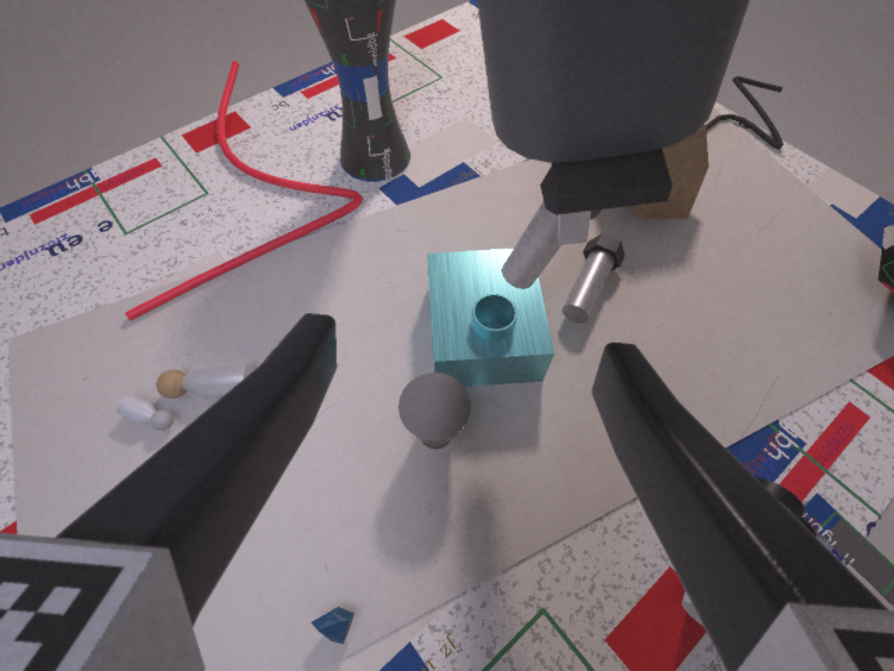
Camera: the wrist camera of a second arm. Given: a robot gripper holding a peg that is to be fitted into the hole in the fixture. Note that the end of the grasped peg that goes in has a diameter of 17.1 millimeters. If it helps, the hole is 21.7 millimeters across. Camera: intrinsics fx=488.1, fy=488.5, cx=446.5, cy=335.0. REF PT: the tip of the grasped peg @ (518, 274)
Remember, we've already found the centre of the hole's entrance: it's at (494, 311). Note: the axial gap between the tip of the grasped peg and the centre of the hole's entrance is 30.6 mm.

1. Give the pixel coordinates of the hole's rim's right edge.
(514, 315)
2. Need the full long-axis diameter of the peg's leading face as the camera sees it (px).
35
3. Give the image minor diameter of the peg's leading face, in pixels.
25
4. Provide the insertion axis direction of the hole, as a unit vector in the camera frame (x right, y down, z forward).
[0.00, 0.50, 0.87]
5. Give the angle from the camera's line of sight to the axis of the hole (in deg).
33
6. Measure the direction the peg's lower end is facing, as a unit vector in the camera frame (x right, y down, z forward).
[-0.29, 0.50, 0.81]
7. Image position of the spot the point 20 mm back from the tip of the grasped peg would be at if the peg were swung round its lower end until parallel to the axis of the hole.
(523, 247)
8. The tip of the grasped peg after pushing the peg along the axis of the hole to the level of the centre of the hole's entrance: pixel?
(510, 309)
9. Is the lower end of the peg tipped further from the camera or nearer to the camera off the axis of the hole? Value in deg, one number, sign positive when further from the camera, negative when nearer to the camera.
-5
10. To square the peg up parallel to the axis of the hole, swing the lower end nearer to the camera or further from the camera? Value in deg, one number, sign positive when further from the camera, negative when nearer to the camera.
5
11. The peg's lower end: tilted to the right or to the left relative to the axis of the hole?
left
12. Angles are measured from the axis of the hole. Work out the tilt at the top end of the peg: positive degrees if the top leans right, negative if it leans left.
+16°
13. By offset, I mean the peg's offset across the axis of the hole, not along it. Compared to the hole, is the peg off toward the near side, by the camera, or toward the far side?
Toward the far side, 3.5 mm.
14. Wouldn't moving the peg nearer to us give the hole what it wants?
Yes
